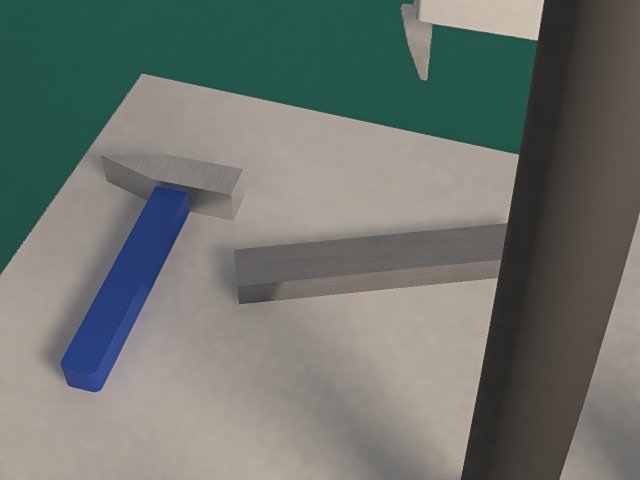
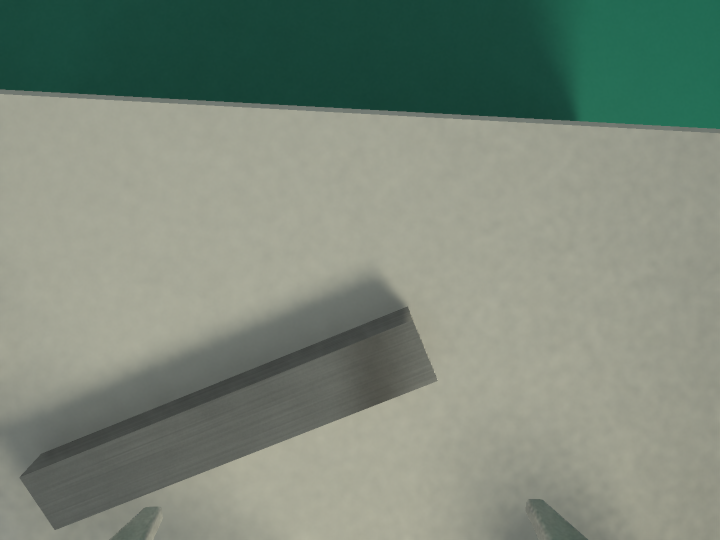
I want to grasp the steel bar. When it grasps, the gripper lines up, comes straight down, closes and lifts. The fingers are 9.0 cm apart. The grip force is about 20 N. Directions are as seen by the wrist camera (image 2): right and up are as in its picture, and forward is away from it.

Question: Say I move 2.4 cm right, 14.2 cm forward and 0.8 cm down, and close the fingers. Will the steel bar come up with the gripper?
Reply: No

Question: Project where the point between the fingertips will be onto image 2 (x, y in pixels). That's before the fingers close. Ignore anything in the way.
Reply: [399, 402]

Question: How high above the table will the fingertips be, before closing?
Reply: 0.3 cm

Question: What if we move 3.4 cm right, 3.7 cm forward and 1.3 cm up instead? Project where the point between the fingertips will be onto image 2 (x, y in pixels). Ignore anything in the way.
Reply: [456, 416]

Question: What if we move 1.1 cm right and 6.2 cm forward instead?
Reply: [381, 434]

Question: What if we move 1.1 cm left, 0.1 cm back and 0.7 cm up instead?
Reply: [302, 483]

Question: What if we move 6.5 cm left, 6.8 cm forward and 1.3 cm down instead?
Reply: [175, 465]

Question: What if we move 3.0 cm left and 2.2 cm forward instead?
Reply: [242, 475]
